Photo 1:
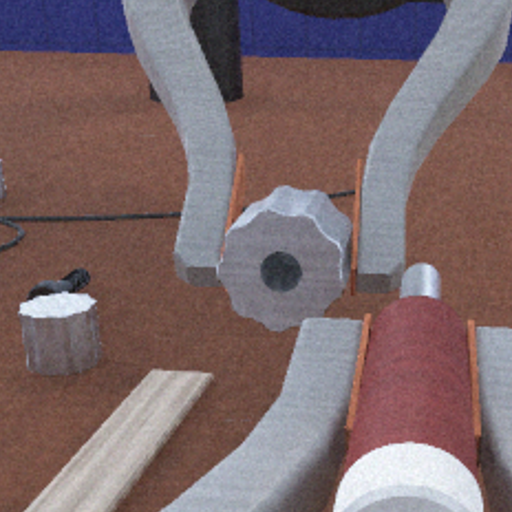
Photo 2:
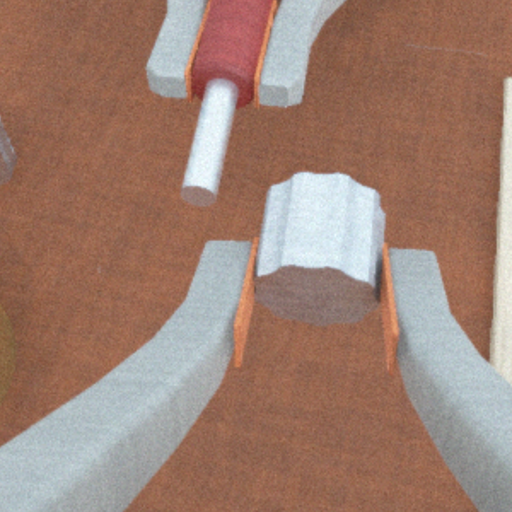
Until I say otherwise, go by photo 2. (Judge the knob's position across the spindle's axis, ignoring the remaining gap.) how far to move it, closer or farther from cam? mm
farther, 3.2 mm
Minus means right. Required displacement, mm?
19.6 mm
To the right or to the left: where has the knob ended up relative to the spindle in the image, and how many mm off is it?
To the right, 19.6 mm
